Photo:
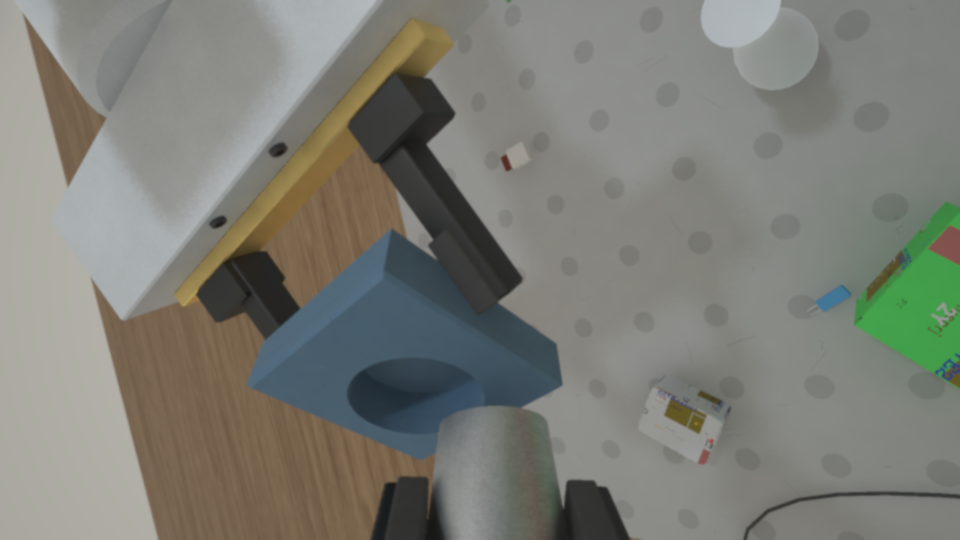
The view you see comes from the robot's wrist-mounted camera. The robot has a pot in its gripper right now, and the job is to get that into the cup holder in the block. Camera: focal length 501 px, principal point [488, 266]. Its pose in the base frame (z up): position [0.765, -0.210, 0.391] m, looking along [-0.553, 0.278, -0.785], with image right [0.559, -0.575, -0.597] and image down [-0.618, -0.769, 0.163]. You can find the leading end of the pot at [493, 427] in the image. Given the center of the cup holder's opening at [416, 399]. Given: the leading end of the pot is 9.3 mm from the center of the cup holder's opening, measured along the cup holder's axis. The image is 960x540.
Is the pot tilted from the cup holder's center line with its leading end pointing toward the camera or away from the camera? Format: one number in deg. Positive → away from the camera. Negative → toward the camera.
-9
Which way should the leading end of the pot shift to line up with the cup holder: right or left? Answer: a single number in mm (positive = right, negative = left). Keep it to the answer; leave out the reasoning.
-22.7
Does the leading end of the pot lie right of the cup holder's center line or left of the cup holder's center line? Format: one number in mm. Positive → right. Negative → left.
22.7
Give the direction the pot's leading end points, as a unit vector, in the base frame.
[0.13, 0.79, -0.60]
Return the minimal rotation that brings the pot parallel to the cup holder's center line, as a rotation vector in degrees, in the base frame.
[-5, 5, 6]
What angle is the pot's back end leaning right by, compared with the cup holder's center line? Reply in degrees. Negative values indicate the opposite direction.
1
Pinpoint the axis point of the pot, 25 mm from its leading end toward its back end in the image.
[496, 524]
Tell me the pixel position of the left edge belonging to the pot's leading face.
[439, 427]
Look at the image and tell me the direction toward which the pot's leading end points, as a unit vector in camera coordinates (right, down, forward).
[-0.02, -0.79, 0.61]
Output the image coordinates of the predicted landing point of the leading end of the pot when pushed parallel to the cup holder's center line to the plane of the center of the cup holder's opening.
[492, 399]
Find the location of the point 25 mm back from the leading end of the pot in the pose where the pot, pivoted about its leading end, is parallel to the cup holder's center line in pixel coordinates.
[496, 519]
